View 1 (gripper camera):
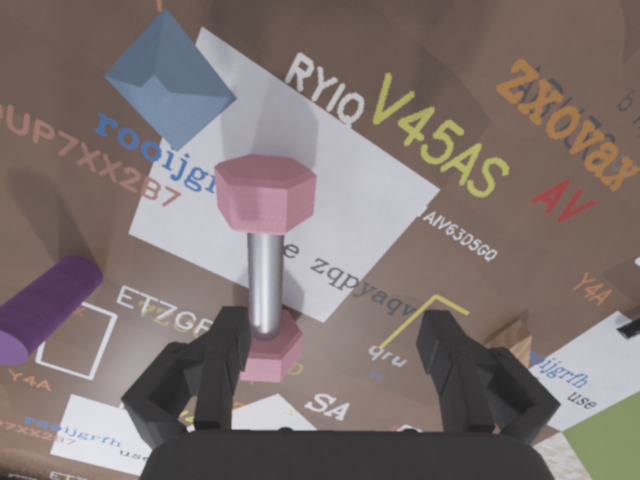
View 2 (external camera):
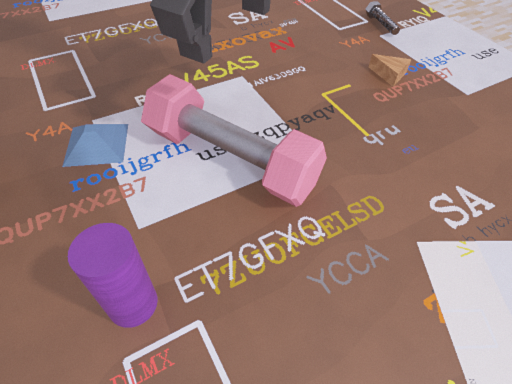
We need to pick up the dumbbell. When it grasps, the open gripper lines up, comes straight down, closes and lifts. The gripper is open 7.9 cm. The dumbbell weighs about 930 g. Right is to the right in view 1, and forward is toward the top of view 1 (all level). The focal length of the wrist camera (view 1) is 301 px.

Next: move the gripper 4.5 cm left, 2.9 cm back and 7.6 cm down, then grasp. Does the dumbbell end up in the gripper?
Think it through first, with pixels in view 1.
Open fingertips: [213, 274] and [321, 277]
Their height above the table: 1.9 cm
Way in: clear.
The fingers overlap it by 1.9 cm from their tips.
Width at the pads: 2.5 cm
Once gripped, the pads press on it head-on.
Weight: about 930 g
Center of mass: [265, 279], 0.2 cm horizontally from the middle of where it's gripped
The pads can hold that.
Answer: Yes.

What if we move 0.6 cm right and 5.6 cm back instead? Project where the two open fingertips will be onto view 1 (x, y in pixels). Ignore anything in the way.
[272, 397] and [413, 399]

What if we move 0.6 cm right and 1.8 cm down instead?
[268, 297] and [420, 300]

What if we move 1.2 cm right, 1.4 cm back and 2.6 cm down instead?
[282, 307] and [422, 310]

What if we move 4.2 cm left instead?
[158, 324] and [329, 327]

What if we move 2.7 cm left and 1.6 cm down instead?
[204, 300] and [358, 303]

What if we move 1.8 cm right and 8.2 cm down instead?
[298, 236] and [410, 238]

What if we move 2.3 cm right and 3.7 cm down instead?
[304, 275] and [441, 278]

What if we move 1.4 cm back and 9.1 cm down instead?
[276, 246] and [381, 249]
